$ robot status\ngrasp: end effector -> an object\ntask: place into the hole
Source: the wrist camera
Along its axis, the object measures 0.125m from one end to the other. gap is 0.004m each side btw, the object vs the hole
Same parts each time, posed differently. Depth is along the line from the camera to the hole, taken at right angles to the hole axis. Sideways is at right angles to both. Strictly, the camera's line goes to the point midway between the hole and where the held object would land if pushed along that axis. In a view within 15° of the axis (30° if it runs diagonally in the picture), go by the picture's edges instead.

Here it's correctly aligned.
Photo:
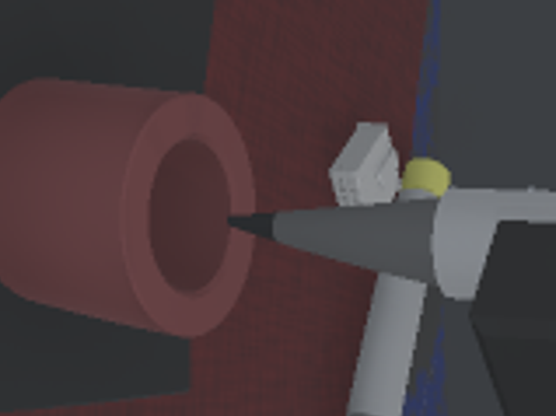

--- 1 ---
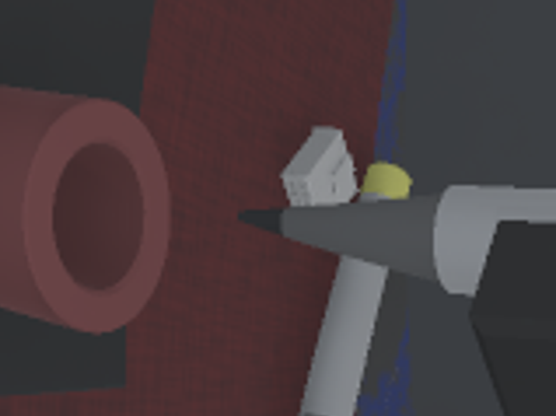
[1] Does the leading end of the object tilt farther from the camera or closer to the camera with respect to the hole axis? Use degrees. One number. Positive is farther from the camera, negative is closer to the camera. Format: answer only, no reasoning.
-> 1.2
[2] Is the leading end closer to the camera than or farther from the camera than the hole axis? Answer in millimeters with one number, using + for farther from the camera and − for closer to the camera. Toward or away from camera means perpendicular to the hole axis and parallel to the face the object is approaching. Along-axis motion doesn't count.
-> 5
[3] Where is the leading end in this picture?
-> [239, 215]
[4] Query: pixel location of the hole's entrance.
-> [104, 217]

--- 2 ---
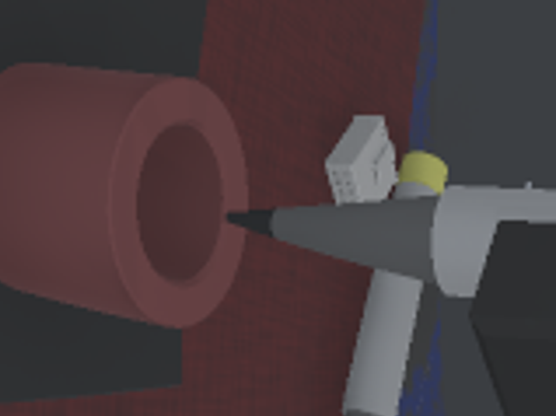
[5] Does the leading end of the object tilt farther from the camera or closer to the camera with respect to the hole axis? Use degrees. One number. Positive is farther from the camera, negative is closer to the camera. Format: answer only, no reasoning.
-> -0.3
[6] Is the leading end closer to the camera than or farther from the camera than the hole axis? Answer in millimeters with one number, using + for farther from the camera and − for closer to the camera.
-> 3
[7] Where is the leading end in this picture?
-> [227, 217]
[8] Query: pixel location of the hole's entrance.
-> [186, 203]

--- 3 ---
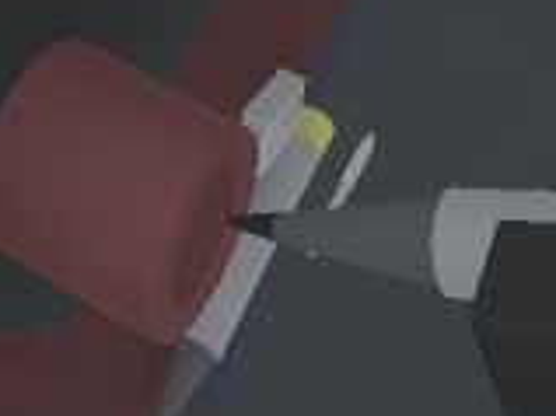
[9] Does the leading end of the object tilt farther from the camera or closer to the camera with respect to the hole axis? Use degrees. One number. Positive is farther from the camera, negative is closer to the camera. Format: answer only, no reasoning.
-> 19.5
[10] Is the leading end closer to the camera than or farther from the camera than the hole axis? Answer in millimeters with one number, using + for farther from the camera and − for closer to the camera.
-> -5
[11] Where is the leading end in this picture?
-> [229, 220]
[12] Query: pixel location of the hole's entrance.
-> [208, 238]

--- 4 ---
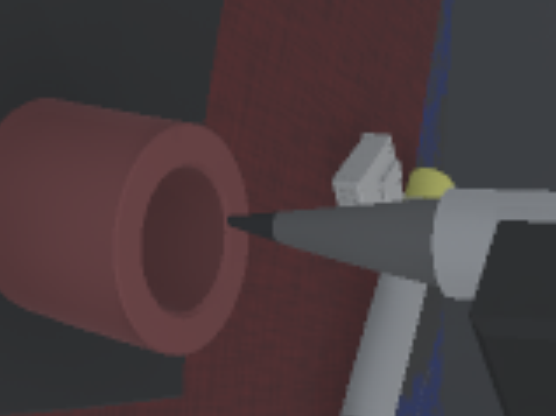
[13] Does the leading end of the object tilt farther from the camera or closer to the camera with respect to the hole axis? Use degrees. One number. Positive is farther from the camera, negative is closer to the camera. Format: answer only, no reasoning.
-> -0.8
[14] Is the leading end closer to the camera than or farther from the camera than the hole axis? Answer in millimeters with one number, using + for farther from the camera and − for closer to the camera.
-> -5
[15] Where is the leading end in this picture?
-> [229, 220]
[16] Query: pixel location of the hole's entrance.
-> [189, 240]

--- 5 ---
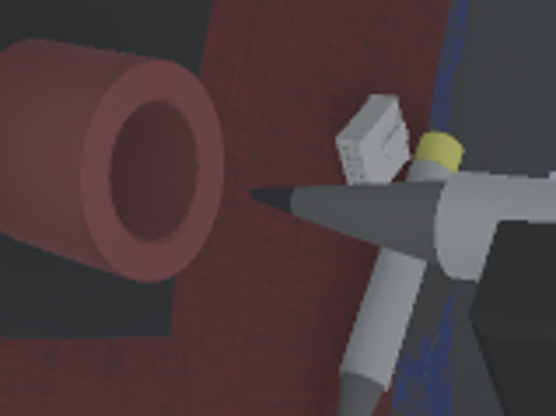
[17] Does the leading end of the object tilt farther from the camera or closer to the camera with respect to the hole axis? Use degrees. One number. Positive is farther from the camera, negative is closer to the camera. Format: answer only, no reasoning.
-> 0.6
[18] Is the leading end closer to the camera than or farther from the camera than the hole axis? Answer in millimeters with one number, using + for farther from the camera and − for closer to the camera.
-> 0
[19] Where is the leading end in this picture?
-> [252, 193]
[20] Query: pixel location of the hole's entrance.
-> [159, 172]

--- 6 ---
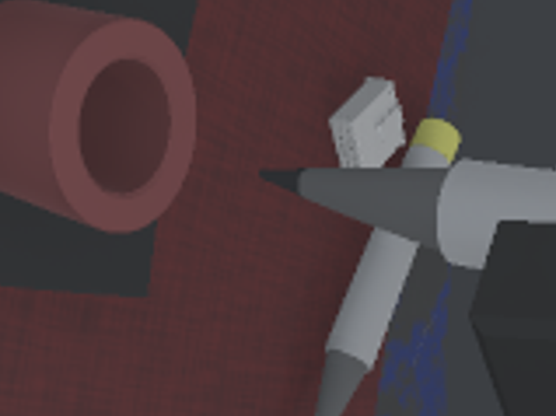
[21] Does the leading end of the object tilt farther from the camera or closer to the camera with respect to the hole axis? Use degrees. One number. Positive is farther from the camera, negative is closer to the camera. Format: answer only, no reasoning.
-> 0.2
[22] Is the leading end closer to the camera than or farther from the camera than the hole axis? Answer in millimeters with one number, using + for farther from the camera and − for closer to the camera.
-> 2
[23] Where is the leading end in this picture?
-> [261, 173]
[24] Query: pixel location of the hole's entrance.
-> [129, 127]

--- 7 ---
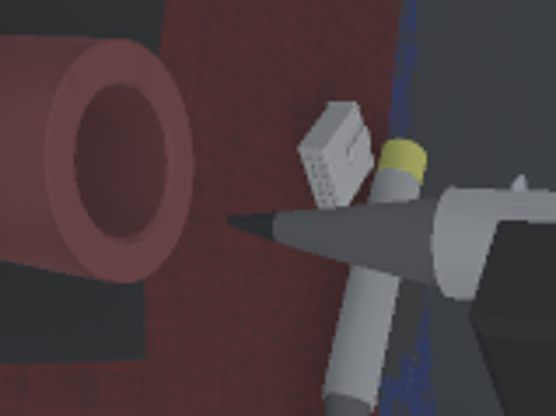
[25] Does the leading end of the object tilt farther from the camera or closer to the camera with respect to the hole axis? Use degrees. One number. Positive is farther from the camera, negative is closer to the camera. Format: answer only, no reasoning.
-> -1.3
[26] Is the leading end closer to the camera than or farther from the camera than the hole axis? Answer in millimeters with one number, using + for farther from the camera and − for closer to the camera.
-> 5
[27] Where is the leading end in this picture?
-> [229, 220]
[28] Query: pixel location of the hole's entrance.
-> [127, 161]
